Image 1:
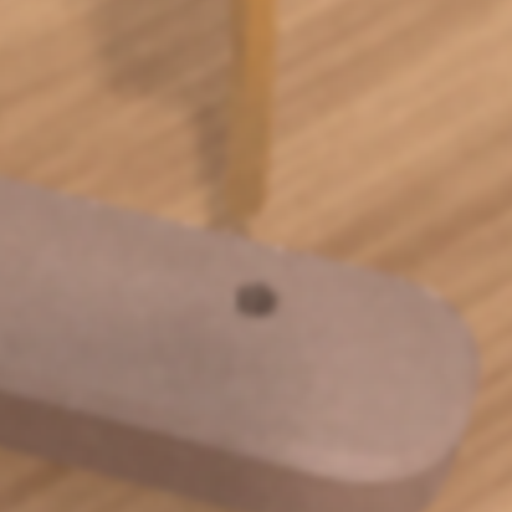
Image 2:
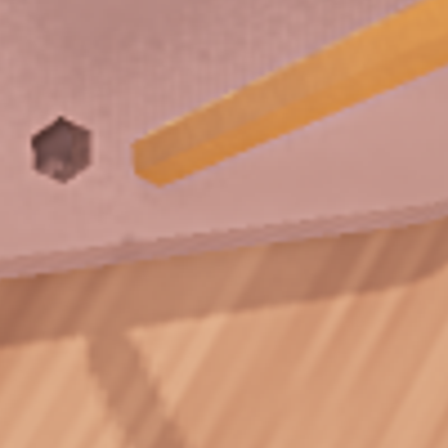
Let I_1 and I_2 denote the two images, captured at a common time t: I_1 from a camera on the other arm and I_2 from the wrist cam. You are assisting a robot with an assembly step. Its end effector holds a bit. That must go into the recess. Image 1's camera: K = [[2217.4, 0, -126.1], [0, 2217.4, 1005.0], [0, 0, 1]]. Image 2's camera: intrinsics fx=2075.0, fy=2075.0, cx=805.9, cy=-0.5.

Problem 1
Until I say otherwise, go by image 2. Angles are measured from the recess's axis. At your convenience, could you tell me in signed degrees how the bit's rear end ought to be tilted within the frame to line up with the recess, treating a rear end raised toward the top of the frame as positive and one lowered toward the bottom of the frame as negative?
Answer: -13°

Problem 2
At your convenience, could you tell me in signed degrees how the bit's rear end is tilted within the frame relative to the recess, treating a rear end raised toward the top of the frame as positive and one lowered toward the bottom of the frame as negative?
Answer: +13°

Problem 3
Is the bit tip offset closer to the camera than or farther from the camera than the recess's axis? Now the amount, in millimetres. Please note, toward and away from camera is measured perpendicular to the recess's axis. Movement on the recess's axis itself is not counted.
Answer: Farther, 3 mm

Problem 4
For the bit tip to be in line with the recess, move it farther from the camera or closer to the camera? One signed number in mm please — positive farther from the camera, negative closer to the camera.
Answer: -3

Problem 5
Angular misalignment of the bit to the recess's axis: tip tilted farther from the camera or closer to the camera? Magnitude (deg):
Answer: 0°
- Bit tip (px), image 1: (247, 203)
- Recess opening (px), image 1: (255, 300)
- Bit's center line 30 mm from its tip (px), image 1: (254, 13)
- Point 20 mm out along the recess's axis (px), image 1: (283, 161)
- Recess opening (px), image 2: (62, 150)
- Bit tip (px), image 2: (156, 158)
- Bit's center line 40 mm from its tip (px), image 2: (411, 42)
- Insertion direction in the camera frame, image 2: [-0.59, 0.01, 0.80]
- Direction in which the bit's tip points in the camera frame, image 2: [-0.61, 0.23, 0.76]
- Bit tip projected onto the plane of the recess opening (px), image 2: (99, 149)
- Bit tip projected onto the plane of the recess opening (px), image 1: (230, 292)
